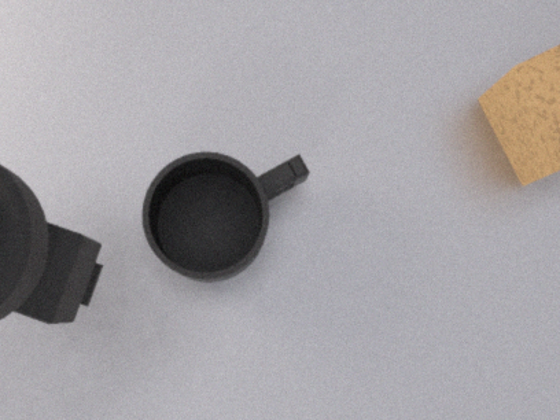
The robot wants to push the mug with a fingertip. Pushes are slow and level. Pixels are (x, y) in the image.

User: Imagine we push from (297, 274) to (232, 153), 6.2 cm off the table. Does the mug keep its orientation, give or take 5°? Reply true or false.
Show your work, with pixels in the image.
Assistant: In the image, it goes mostly up.
The center of mass is at (217, 215). Projected to the push's height, it's at (216, 211).
The push's line passes right of the center of mass.
Pushing up, right of the center of mass, turns it counterclockwise.
Answer: false
